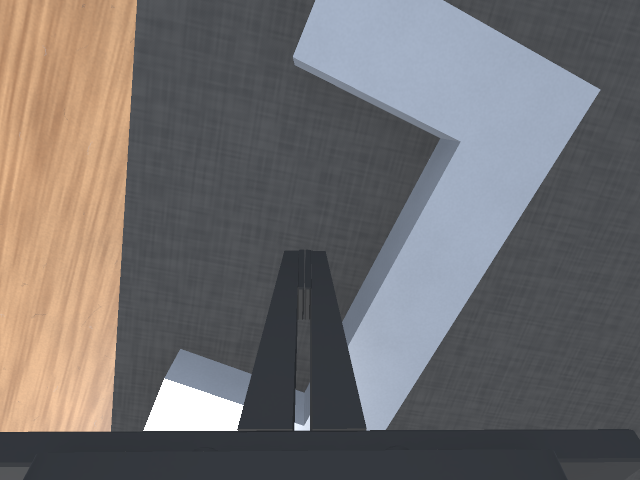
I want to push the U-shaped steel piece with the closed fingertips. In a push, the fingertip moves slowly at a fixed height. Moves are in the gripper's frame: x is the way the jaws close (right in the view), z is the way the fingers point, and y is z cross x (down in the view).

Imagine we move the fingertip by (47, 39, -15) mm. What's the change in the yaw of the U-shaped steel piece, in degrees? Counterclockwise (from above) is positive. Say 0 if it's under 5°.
17

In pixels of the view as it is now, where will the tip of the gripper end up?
(432, 373)
